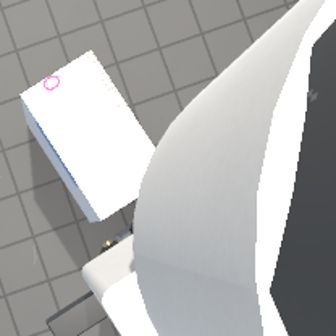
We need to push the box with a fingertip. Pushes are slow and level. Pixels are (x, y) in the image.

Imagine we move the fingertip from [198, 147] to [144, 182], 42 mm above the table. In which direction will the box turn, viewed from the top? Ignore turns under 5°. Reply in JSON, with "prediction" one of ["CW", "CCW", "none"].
{"prediction": "CW"}
